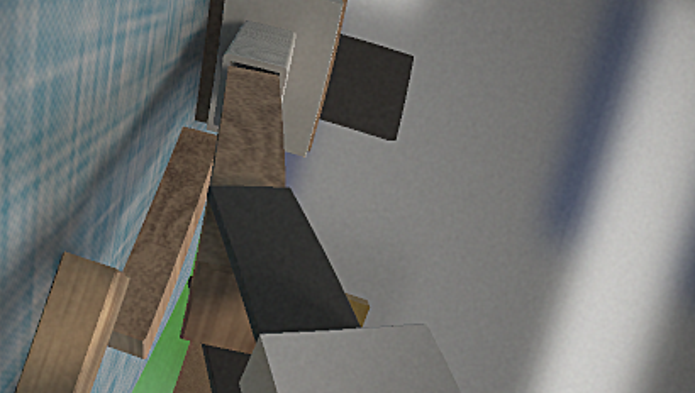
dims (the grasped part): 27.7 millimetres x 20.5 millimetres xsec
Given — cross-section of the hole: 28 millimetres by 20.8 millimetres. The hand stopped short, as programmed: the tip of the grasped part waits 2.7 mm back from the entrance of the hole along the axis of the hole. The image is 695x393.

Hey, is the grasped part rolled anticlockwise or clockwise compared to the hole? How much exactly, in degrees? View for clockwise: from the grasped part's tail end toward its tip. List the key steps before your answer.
Across its tip, its midline runs from [225, 96] to [270, 104]
Matched to the hole, that would run from [225, 96] to [270, 104]
So it's rolled about 0°
=> 0°
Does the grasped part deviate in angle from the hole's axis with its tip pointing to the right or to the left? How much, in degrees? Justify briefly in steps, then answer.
Tip at [248, 100]
50 mm back along its center line: [244, 164]
If it were straight, that would be at [224, 157]
The difference has a component of 20.7 px to the right
At about 3.02 px/mm, that's 20.7 / 3.02 = 6.9 mm
Its tail end leans asin(6.9 / 50) = 8° that way, so its tip points to the left
=> 8° left
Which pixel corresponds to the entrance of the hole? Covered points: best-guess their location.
[249, 97]
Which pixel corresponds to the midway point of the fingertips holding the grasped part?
[236, 236]
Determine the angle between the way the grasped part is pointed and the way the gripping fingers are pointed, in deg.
18
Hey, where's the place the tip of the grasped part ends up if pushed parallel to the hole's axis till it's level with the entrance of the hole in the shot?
[249, 97]
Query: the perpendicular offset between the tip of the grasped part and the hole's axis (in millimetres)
0.1
